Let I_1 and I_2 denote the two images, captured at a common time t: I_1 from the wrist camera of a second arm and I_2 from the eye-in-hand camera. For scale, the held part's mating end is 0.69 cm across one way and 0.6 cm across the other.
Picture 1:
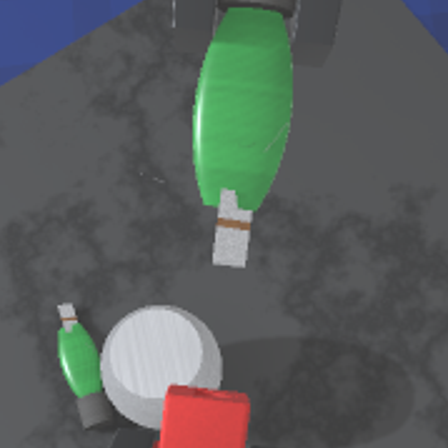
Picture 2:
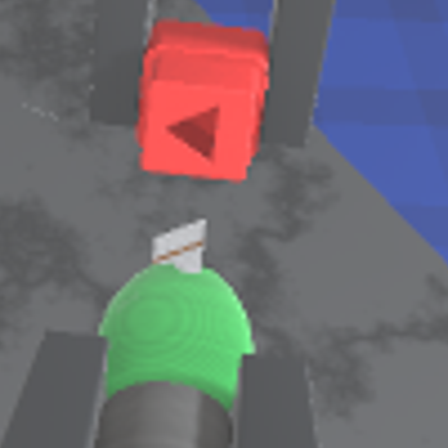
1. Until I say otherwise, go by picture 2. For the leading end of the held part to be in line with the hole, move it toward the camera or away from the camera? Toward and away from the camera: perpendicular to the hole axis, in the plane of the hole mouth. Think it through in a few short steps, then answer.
Picture 2: tip at (187, 240), hole at (197, 132)
Picture 1: tip at (223, 264), hole at (208, 393)
Let g be the gap along the axis, d the offset away from picture 2's camera, and s the offset to the right in picture 2
s ≈ 0.3 mm
In picture 2 it looks 13.6 mm out along the axis: 0.36 g + 0.93 d = 13.6
In picture 1 it looks 23.5 mm out along the axis: 0.99 g + 0.15 d = 23.5
Solving: g = 22.9 mm, d = 5.8 mm
=> Toward
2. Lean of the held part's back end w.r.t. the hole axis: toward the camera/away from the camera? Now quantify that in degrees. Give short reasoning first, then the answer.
If it were straight, the held part would be seen about 25° from end-on
It's seen about 25° from end-on
Its back end leans 25 - 25 = 0°
=> 0°
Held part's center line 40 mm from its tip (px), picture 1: (252, 34)
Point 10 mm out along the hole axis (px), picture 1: (215, 338)
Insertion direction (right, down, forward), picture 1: [-0.12, 0.98, 0.14]
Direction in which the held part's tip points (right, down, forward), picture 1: [-0.12, 0.98, 0.14]
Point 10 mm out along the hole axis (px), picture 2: (194, 160)
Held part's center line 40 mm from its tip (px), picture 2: (168, 403)
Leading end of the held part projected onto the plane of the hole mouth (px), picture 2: (195, 171)
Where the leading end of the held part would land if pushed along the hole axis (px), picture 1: (207, 388)
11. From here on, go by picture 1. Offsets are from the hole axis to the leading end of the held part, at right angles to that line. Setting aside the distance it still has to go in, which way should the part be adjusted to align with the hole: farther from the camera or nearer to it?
Nearer
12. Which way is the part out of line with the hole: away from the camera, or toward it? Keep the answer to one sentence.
It is out of line away from the camera.
